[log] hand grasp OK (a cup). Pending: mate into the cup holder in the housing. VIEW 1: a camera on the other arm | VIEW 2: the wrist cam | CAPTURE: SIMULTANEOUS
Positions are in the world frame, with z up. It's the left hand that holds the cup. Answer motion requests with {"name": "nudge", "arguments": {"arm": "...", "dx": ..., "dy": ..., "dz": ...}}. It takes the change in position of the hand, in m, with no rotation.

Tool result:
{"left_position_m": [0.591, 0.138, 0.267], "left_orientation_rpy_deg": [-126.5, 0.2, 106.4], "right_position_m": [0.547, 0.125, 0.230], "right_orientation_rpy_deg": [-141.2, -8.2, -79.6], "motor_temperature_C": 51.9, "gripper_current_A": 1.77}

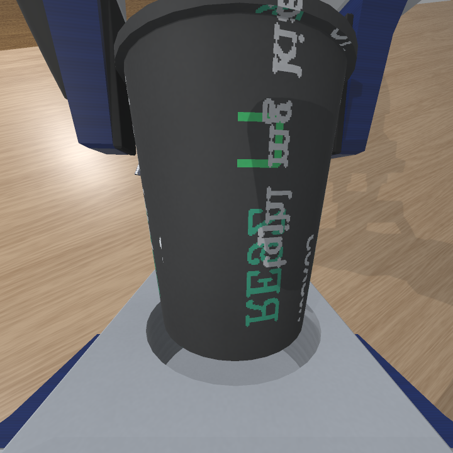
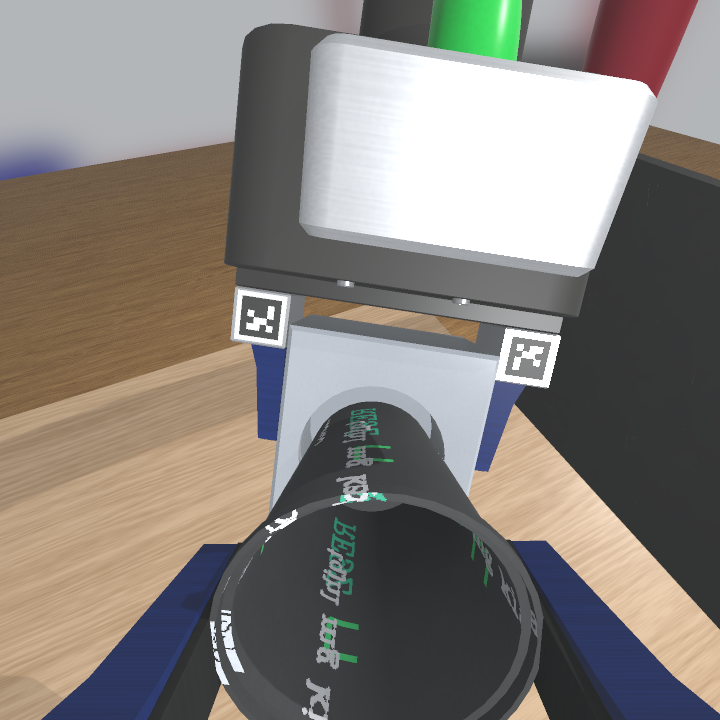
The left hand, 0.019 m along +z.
{"name": "nudge", "arguments": {"arm": "left", "dx": 0.000, "dy": 0.000, "dz": 0.019}}

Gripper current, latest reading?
1.77 A
